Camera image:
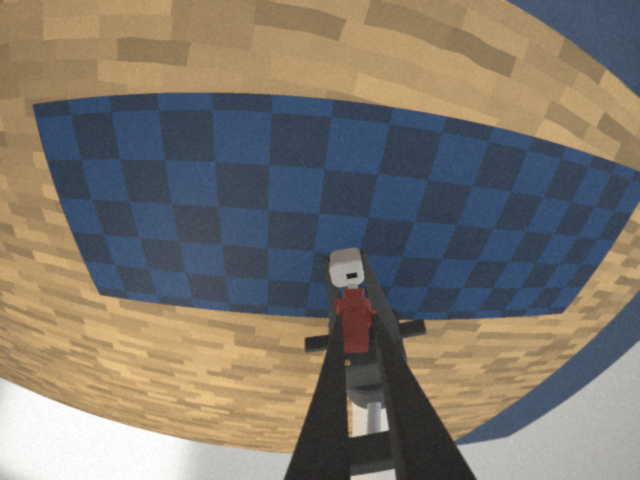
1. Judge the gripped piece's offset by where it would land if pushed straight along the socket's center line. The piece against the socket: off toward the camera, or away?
away
